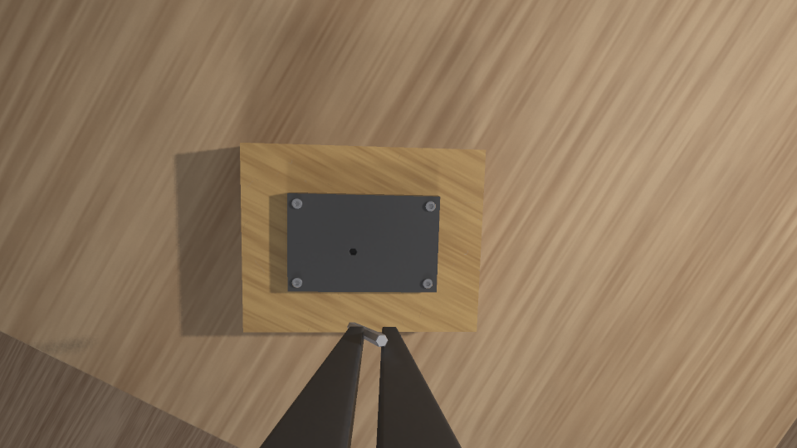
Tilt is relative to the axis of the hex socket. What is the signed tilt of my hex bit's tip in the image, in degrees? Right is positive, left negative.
-11°
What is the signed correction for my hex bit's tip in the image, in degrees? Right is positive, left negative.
11°
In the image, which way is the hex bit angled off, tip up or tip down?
Tip down
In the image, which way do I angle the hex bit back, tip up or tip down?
Tip up
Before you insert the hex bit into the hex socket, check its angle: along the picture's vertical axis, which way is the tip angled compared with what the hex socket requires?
Down
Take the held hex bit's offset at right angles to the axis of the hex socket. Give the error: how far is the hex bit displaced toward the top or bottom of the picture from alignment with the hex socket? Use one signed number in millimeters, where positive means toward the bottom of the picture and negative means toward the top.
+18 mm
